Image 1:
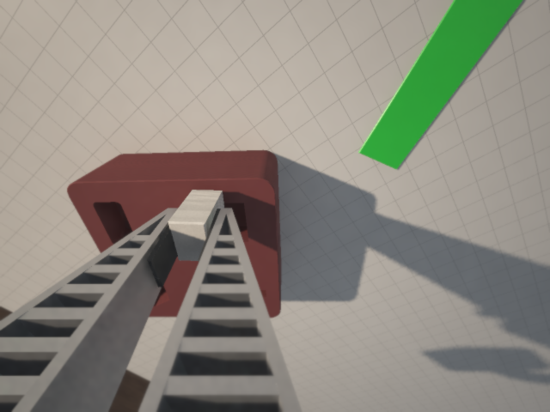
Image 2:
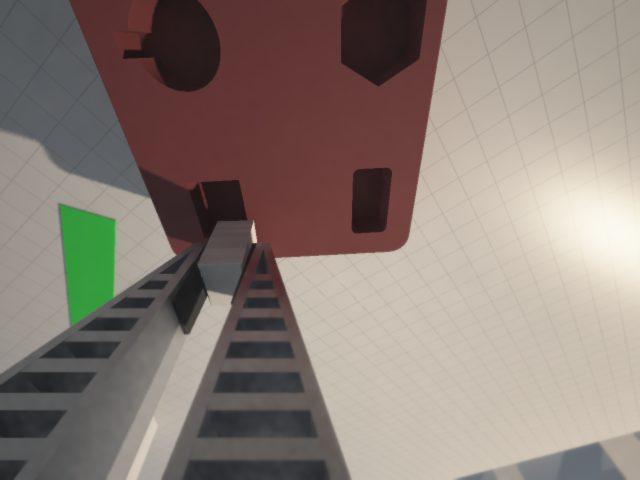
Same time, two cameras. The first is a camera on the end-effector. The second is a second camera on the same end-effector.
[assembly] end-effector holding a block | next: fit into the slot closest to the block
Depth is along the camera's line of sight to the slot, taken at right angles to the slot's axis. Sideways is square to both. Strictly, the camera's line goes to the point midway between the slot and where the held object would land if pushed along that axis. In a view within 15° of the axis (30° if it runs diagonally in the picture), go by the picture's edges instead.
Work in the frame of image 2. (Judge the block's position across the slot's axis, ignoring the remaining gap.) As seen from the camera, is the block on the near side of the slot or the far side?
far
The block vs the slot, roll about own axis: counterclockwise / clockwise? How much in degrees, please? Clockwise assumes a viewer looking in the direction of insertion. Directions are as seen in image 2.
2.3 deg clockwise
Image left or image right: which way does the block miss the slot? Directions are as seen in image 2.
Image right
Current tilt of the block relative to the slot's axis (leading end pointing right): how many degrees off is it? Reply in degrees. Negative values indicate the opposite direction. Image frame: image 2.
-1.4
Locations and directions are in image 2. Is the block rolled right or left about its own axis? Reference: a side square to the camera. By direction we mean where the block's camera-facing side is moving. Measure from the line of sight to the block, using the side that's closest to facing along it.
Left
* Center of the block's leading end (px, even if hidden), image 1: (210,207)
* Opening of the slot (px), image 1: (227,223)
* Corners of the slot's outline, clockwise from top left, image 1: (204,203), (243,202), (248,241), (213,242)
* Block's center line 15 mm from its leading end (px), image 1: (199,226)
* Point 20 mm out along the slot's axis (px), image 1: (218,251)
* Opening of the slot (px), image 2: (220,210)
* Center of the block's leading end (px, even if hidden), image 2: (240,240)
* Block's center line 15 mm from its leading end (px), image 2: (232,265)
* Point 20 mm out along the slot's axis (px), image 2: (204,240)
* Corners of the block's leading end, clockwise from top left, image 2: (219,221), (252,220), (258,256), (228,257)
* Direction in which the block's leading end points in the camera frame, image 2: [-0.05, -0.57, 0.82]
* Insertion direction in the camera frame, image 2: [-0.04, -0.56, 0.83]
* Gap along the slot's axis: 3 mm
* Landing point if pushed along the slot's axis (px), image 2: (241,235)
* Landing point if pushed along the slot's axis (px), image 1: (212,203)
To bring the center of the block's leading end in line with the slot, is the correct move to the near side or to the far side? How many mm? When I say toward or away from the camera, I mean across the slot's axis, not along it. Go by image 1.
8 mm to the far side
